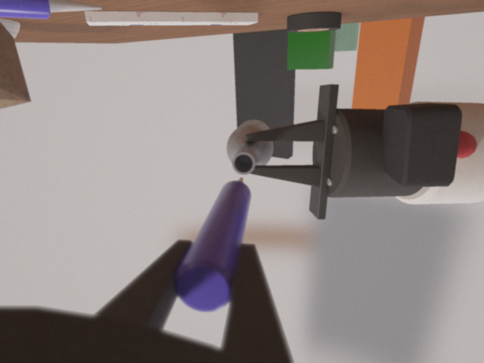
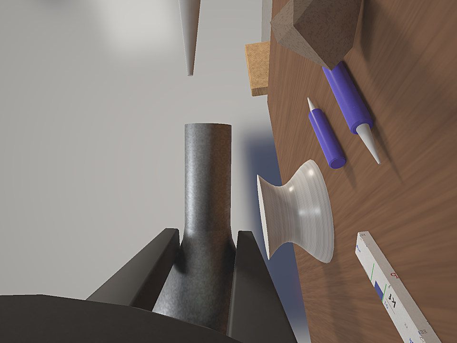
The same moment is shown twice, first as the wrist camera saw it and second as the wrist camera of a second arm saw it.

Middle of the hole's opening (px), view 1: [243, 163]
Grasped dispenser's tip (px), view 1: [241, 178]
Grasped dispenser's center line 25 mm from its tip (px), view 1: [236, 193]
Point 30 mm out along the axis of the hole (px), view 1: [238, 177]
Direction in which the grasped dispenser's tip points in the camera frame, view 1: [0.09, -0.27, 0.96]
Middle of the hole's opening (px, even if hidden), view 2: [208, 125]
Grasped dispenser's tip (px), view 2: [190, 75]
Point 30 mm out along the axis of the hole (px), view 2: [208, 10]
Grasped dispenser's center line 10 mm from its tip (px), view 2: [189, 37]
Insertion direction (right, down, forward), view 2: [-0.01, 1.00, 0.08]
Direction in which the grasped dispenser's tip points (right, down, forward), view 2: [0.00, 1.00, 0.07]
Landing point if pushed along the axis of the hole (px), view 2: [190, 125]
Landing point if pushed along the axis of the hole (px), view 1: [243, 172]
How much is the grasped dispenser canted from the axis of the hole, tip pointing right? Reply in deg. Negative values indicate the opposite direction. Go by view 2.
1
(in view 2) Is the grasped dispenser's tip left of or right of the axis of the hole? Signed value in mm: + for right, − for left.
-4.9
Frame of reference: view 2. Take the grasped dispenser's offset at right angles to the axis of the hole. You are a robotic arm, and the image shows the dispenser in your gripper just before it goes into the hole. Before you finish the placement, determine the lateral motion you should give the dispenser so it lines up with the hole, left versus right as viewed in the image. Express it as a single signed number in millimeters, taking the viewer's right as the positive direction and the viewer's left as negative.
+4.9 mm
